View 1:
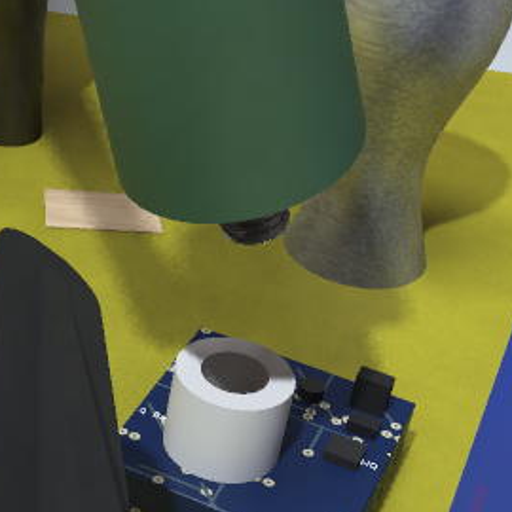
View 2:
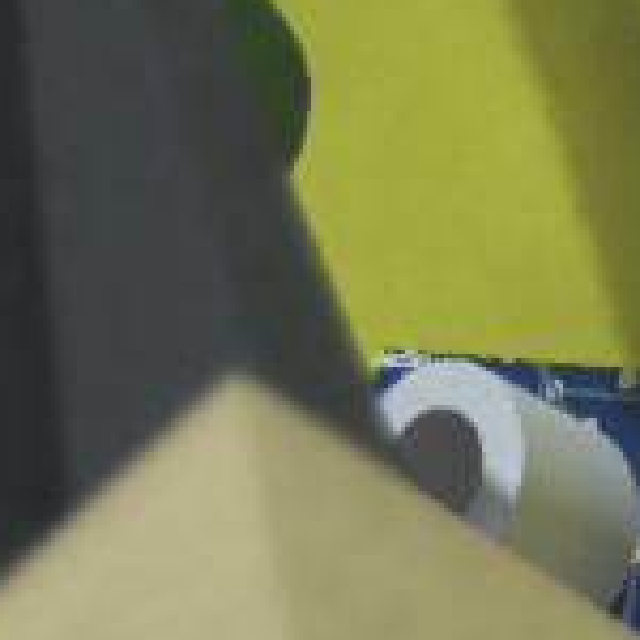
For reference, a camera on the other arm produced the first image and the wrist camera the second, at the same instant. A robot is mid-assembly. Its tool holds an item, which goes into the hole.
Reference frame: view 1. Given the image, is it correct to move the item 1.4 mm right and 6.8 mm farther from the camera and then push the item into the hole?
No. Tilt the item's back end 18 deg right and 11 deg farther from the camera, pivoting on its tip. Then make that move, and slide it straight in.
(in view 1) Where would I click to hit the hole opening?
[235, 372]
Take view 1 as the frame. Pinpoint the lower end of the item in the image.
[255, 224]
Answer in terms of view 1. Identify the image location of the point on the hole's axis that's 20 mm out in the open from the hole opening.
[257, 266]
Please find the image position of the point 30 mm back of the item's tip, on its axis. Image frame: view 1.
[216, 41]
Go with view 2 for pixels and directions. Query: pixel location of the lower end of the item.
[189, 251]
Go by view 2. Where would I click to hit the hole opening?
[432, 470]
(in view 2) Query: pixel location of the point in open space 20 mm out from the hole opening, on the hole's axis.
[264, 384]
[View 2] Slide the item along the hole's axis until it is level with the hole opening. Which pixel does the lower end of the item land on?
[447, 389]
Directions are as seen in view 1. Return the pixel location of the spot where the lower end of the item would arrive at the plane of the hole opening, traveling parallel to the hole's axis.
[221, 395]
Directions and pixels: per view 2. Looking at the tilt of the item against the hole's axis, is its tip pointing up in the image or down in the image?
Down
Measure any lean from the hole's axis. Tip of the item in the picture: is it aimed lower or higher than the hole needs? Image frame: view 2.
lower
